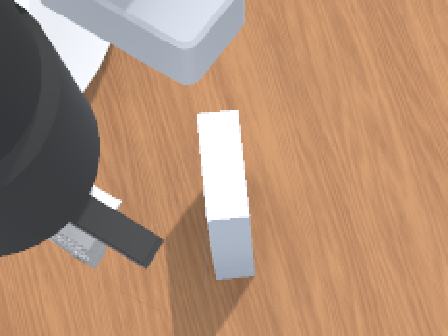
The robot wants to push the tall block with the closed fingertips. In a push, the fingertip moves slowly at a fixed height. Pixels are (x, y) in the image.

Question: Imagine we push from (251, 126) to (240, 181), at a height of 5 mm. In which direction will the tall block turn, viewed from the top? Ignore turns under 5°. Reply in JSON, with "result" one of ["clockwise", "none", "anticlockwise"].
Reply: {"result": "none"}

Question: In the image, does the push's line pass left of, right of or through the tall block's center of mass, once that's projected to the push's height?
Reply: Through it

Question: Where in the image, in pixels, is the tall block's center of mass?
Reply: (227, 198)

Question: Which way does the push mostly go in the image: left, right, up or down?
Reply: down
